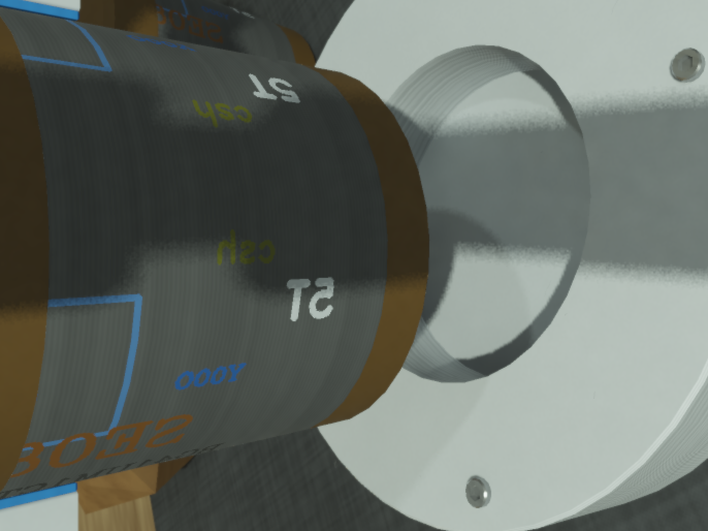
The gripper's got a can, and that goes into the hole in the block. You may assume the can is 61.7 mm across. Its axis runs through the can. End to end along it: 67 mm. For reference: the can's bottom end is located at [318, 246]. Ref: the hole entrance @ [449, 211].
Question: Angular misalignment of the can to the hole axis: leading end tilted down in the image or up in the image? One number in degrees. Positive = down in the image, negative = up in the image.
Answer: -6

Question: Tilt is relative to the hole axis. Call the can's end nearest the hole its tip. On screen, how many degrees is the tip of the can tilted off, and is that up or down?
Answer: 6°, up

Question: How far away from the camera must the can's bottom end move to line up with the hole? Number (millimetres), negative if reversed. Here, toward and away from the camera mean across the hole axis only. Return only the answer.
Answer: -2

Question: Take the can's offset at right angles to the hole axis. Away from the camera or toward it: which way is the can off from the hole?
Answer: away
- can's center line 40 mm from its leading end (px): [78, 250]
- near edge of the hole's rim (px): [587, 227]
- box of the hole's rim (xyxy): [344, 45, 589, 382]
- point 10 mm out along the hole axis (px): [413, 204]
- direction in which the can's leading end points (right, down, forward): [0.67, 0.00, 0.74]
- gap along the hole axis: 29 mm
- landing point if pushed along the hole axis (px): [436, 259]
